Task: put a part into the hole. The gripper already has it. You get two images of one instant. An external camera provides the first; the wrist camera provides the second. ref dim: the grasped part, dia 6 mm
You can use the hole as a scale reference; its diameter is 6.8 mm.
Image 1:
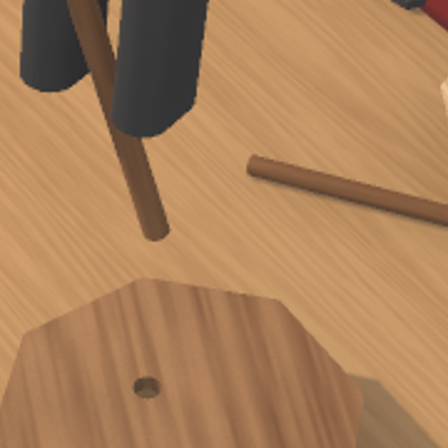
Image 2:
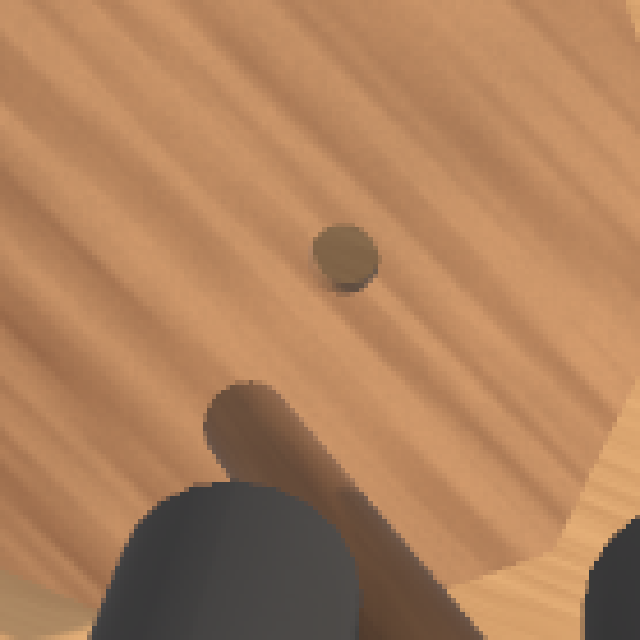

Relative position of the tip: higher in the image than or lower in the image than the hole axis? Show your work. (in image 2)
Tip at (244, 421), hole at (343, 259)
Gap along the axis ≈ 57.3 mm
Pushed straight in, it lands at (318, 243)
Its miss has a component of 15.5 px toward the top of the picture
Scale that way ≈ 10.24 px/mm
Offset = 15.5 / 10.24 = 1.5 mm
=> higher
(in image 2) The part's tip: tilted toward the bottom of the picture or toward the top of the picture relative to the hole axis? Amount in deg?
1° up
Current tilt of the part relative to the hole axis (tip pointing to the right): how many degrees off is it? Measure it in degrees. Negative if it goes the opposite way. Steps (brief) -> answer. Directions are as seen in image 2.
Tip at (244, 421)
30 mm back along its center line: (371, 590)
If it were straight, that would be at (174, 591)
The difference has a component of 193.8 px to the right
At about 18.81 px/mm, that's 193.8 / 18.81 = 10.3 mm
Its tail end leans asin(10.3 / 30) = 20° that way, so its tip points to the left
=> -20
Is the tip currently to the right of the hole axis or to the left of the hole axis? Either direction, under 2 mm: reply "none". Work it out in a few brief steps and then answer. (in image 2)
Tip at (244, 421), hole at (343, 259)
Gap along the axis ≈ 57.3 mm
Pushed straight in, it lands at (318, 243)
Its miss has a component of 25.4 px to the left
Scale that way ≈ 10.36 px/mm
Offset = 25.4 / 10.36 = 2.5 mm
=> left
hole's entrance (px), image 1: (147, 387)
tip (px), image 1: (157, 234)
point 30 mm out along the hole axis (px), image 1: (149, 307)
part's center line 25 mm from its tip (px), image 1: (127, 141)
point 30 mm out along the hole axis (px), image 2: (316, 339)
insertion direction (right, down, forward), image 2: [0.06, -0.27, 0.96]
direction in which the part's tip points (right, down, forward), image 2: [-0.29, -0.27, 0.92]
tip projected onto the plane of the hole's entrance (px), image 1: (152, 396)
